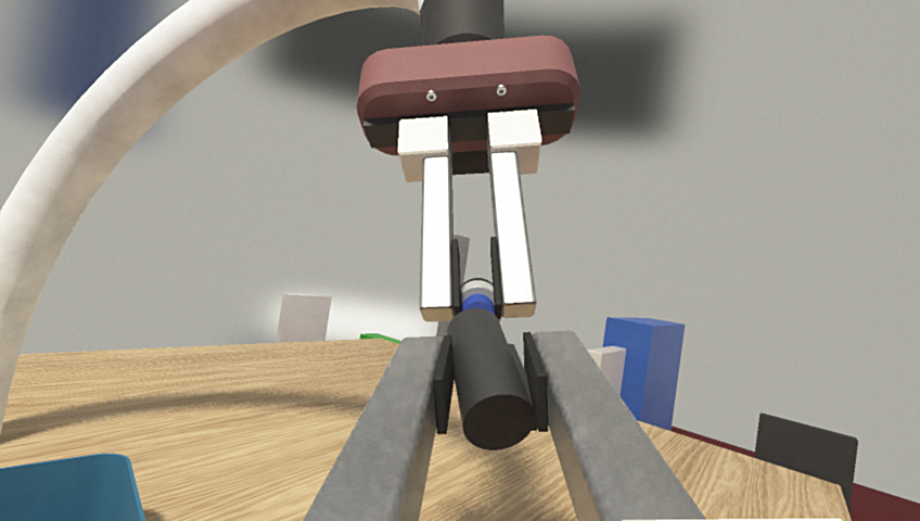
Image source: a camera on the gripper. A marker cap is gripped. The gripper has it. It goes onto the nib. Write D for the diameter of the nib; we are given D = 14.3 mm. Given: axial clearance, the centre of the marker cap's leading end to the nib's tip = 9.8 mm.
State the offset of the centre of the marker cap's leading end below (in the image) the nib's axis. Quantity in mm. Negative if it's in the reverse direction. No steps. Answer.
+0.4
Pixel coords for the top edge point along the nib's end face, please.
(478,318)
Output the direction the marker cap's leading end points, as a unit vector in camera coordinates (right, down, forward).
[-0.11, -0.41, 0.91]
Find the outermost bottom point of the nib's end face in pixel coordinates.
(478,329)
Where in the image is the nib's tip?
(478,323)
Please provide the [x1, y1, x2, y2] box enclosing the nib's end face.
[472, 318, 484, 329]
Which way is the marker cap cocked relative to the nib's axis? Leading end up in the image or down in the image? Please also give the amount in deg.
20 degrees up
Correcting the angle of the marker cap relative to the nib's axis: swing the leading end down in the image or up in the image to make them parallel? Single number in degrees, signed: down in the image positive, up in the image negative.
+20
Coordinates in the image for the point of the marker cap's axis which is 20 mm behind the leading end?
(484,368)
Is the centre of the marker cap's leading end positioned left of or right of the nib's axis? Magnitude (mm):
1.6 mm left
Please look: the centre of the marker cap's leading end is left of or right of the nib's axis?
left
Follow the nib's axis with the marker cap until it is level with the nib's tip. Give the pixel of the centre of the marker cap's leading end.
(473,324)
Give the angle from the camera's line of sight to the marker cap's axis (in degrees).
35
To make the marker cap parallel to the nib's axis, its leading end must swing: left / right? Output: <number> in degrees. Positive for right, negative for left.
+9
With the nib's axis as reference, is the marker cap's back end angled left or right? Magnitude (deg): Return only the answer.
9 degrees right
